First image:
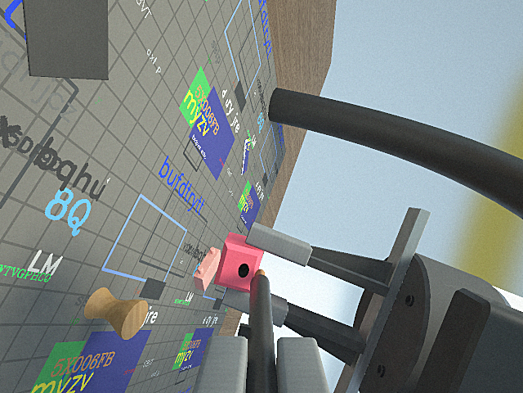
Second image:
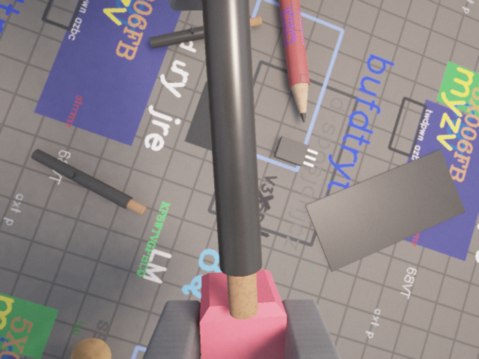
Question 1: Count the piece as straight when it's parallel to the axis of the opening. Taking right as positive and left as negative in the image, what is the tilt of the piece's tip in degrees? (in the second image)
3°
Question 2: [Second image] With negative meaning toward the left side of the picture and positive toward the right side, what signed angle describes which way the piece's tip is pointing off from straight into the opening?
+3°
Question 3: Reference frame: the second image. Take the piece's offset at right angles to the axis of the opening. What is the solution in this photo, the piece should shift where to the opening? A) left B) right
A
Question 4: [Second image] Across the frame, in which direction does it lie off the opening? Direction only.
right
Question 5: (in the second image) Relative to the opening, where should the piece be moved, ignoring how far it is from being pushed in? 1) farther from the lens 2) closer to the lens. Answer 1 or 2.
1
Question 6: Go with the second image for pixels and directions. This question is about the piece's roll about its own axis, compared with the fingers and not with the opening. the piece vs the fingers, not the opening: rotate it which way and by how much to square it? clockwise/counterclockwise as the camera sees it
counterclockwise, 14°
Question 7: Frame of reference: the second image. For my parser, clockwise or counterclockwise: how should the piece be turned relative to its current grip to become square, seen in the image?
counterclockwise
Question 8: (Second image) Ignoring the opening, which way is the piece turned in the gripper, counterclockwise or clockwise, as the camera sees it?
It's turned clockwise in the gripper.
